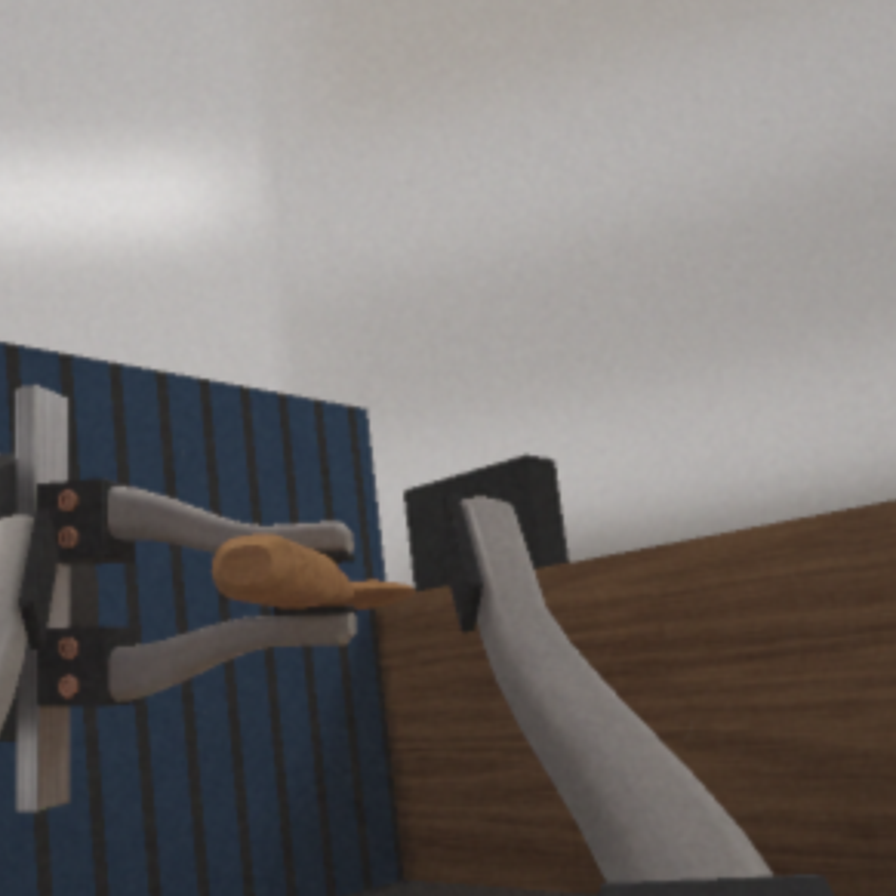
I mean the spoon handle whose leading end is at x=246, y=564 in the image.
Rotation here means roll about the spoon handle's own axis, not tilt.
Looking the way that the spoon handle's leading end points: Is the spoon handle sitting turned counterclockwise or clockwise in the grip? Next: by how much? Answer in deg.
5° clockwise
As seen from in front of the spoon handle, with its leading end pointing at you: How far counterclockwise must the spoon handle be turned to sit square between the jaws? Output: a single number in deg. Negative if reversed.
-5
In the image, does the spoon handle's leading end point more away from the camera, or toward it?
Toward
